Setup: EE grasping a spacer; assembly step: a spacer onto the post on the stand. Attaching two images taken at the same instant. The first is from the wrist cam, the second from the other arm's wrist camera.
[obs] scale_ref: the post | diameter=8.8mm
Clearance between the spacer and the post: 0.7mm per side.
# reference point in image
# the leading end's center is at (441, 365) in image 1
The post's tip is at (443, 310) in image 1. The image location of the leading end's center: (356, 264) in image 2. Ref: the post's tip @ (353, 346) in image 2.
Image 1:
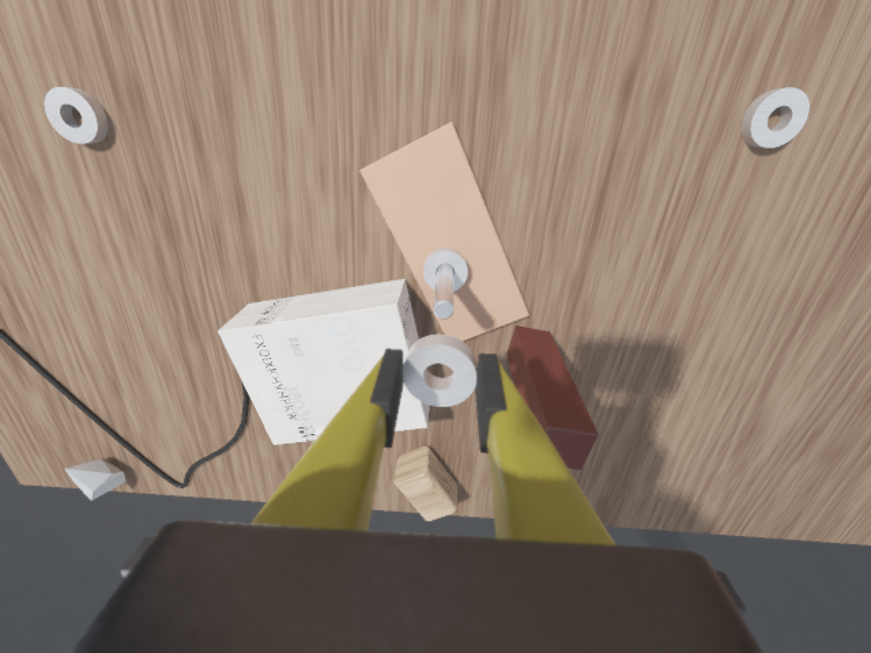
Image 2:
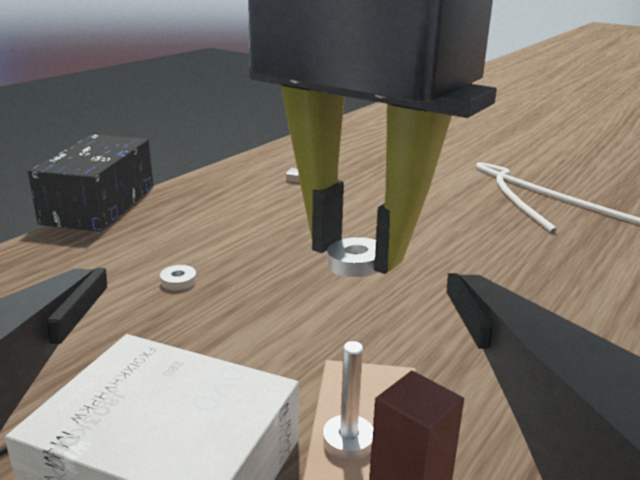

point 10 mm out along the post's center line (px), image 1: (443, 321)
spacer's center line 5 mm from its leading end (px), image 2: (356, 253)
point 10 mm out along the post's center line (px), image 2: (354, 327)
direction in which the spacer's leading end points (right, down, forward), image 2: [0.05, 0.91, 0.40]
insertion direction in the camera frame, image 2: [-0.02, 0.90, 0.44]
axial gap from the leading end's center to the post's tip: 40.9 mm
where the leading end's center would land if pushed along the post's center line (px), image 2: (352, 347)
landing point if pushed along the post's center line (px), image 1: (443, 312)

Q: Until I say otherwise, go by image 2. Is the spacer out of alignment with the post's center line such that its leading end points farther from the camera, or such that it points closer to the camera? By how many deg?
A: 2° closer

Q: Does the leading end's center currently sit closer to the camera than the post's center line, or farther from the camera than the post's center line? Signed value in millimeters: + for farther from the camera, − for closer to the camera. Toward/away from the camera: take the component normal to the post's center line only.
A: -0.6

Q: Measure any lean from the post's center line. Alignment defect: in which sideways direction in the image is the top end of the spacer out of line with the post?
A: Left

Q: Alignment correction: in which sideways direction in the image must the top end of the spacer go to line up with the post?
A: Right

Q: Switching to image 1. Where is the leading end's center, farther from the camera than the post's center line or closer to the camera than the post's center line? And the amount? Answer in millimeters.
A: 0.7 mm farther
